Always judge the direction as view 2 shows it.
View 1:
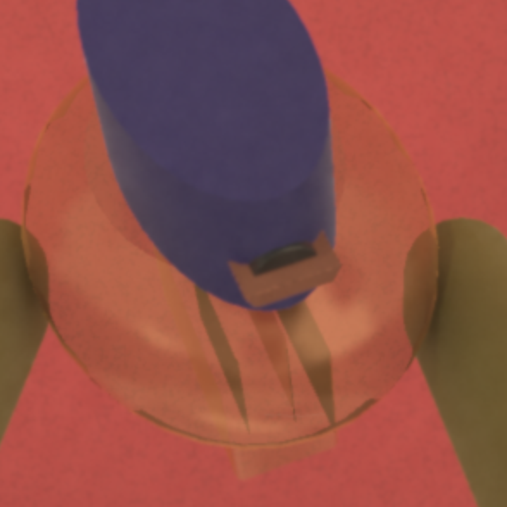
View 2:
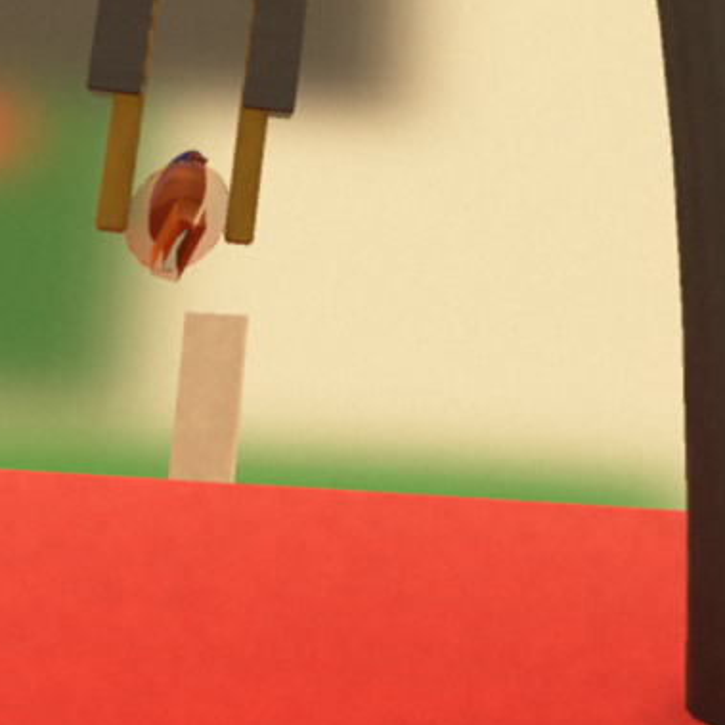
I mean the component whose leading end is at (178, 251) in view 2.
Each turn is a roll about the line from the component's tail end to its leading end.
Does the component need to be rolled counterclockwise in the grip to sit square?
Yes
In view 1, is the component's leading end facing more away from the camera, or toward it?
Away
